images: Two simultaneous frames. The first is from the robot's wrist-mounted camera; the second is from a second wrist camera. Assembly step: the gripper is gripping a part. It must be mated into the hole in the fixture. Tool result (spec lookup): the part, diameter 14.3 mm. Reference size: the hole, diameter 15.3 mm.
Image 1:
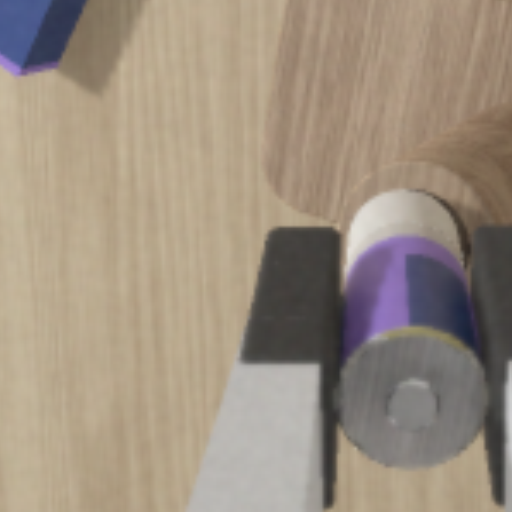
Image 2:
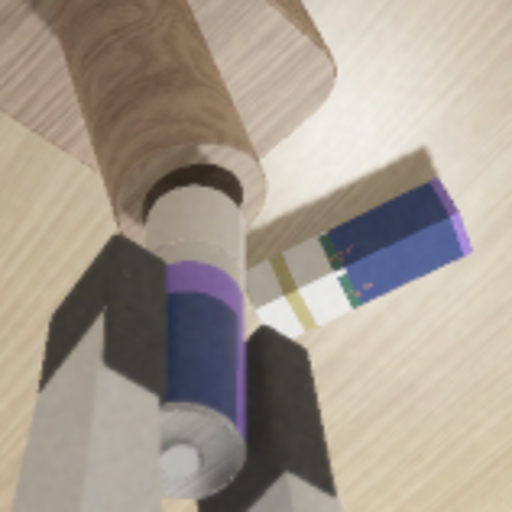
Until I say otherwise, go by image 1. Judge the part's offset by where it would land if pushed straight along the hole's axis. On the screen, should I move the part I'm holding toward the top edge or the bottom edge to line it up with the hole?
bottom
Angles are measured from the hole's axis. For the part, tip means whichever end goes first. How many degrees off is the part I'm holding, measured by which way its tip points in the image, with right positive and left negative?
-21°
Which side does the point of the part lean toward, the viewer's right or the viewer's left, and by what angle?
The viewer's left, 21°
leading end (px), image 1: [403, 241]
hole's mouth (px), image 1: [415, 245]
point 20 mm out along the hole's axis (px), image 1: [358, 289]
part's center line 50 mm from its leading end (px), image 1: [412, 401]
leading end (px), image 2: [195, 228]
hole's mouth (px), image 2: [192, 204]
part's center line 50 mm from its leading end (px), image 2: [180, 454]
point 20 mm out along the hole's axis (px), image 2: [229, 301]
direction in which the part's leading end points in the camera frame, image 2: [0.05, -0.59, 0.81]
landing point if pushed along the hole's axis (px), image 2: [189, 212]
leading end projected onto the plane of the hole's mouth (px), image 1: [412, 234]
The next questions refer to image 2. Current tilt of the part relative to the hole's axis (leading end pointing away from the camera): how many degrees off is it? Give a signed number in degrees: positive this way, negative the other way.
18
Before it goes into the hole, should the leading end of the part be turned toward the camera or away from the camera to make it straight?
toward
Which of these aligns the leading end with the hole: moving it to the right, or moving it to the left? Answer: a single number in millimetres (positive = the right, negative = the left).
1
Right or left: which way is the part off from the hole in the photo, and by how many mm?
Left, 1 mm
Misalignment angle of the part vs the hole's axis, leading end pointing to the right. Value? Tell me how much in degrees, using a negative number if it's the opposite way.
12
